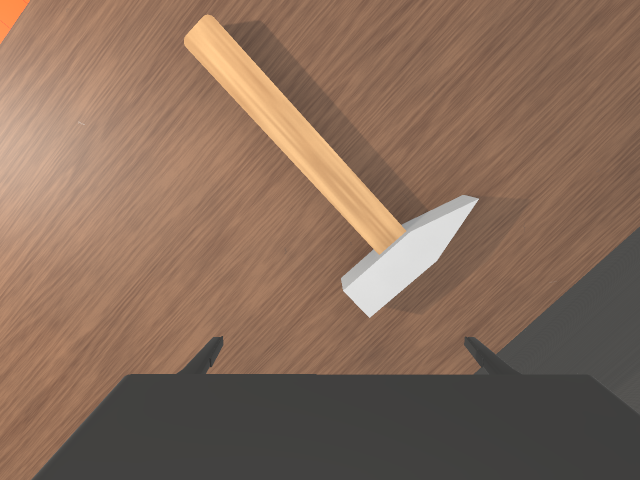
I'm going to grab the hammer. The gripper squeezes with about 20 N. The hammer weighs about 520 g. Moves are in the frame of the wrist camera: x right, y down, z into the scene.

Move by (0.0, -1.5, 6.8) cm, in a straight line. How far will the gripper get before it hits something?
All the way
